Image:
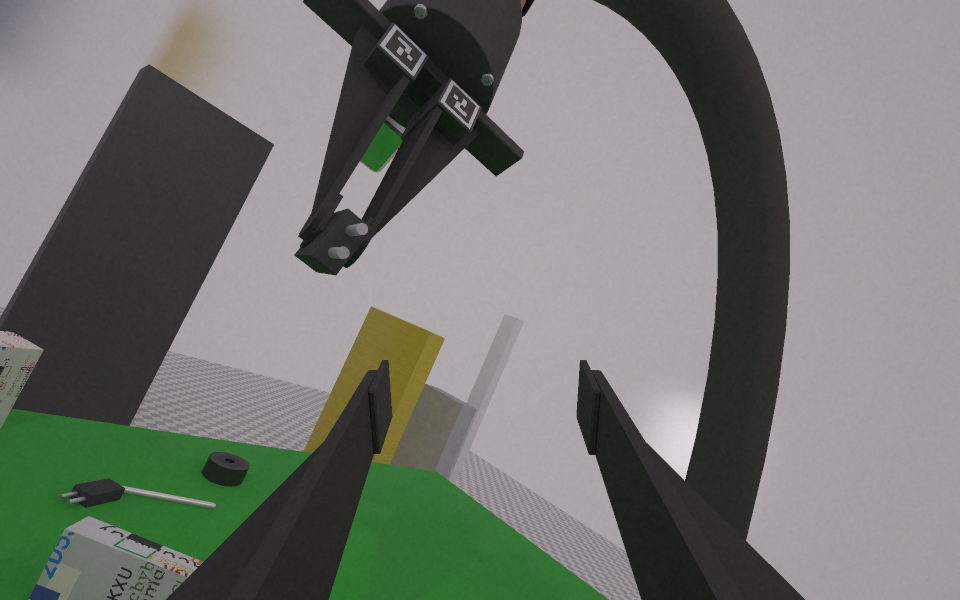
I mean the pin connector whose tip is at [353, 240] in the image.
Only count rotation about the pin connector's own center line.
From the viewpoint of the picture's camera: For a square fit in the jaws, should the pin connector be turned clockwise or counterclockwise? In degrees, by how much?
4° counterclockwise
